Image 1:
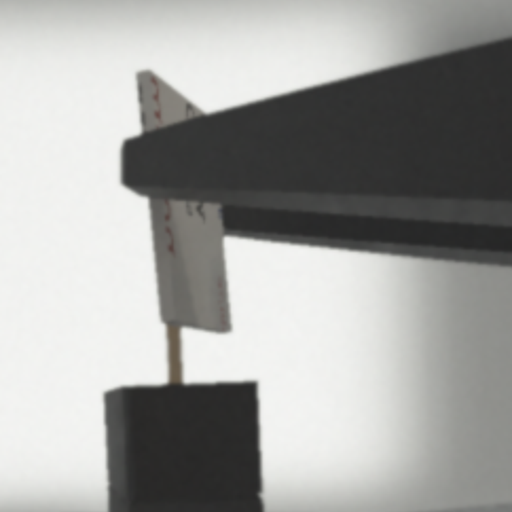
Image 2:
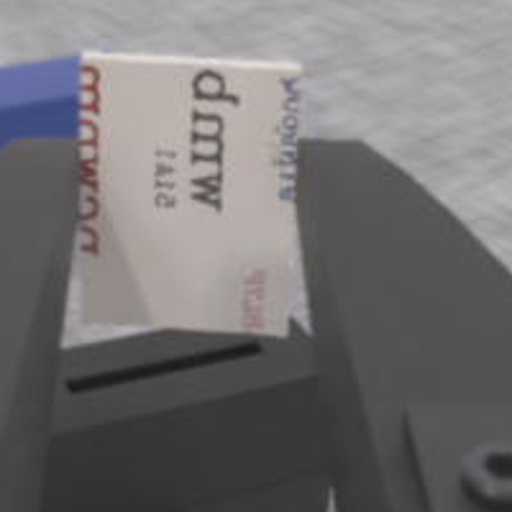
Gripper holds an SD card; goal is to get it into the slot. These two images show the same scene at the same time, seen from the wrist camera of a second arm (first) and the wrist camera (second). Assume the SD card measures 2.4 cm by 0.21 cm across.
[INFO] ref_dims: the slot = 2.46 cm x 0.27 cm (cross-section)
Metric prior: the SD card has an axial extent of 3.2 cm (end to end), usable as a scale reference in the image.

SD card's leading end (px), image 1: (199, 328)
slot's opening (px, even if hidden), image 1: (171, 386)
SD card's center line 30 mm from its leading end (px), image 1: (177, 109)
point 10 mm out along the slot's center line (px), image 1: (168, 313)
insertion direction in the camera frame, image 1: [0.04, 1.00, 0.05]
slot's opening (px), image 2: (167, 366)
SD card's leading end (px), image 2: (184, 325)
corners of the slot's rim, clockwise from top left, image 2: (65, 381), (255, 340), (264, 351), (71, 393)
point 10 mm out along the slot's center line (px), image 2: (167, 292)
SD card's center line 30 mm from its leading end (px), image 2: (190, 77)
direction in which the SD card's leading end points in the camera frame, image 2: [-0.03, 0.96, 0.27]
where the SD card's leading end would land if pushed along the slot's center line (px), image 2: (183, 383)
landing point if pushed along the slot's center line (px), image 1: (201, 385)

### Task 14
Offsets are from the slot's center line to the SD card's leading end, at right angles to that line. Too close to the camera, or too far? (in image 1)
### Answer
Too far.

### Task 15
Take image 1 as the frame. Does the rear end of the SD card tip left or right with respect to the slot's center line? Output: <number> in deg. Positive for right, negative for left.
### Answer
-3

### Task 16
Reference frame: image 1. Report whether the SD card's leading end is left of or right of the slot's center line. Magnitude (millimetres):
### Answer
right, 4 mm

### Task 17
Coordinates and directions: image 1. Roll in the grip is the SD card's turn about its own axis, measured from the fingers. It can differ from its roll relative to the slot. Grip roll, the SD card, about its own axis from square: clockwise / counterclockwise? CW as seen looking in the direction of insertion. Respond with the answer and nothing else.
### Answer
clockwise

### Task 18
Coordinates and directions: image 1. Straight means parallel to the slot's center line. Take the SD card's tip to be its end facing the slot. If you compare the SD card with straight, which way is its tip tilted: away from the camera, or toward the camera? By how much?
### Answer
Toward the camera, 2 degrees

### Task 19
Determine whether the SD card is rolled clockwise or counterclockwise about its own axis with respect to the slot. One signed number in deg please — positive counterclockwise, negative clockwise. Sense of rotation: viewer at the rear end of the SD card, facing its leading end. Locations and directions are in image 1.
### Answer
-28
